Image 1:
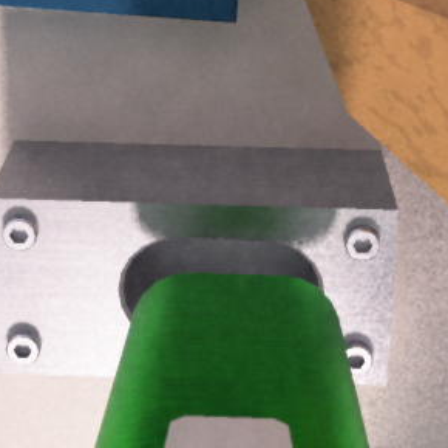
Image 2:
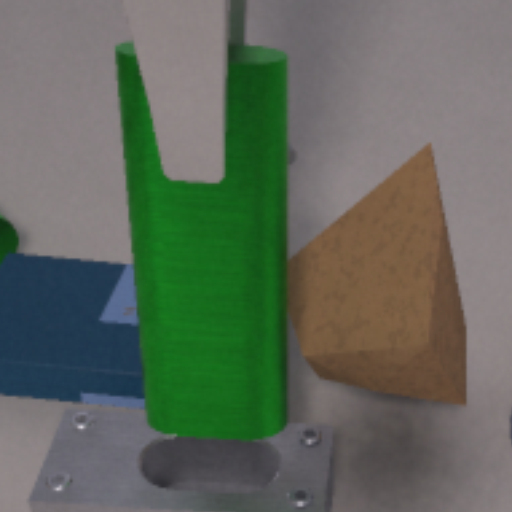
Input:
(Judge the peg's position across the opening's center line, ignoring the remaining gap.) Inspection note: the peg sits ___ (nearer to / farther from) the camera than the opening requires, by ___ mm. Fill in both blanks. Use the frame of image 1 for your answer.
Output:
Nearer to, 0.9 mm
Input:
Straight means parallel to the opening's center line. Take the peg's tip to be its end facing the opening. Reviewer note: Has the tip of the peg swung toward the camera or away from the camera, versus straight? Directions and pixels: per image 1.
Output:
The tip has swung 12° away from the camera.
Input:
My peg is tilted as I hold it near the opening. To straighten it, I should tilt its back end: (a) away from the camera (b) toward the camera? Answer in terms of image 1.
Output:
a
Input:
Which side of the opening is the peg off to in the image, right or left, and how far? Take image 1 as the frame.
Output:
Right, 2.5 mm
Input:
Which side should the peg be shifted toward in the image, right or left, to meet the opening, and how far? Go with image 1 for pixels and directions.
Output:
Left, 2.5 mm
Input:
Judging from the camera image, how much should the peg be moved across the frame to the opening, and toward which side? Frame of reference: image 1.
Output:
2.5 mm toward the left
